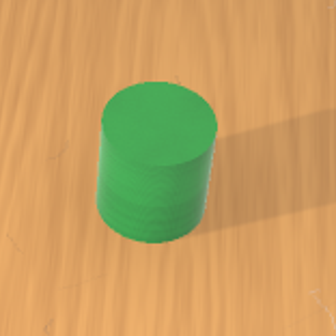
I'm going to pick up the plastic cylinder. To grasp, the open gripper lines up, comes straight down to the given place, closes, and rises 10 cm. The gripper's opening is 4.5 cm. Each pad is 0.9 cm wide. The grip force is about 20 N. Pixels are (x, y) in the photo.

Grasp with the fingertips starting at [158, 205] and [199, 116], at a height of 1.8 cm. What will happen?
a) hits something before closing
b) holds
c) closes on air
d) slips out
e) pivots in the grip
a
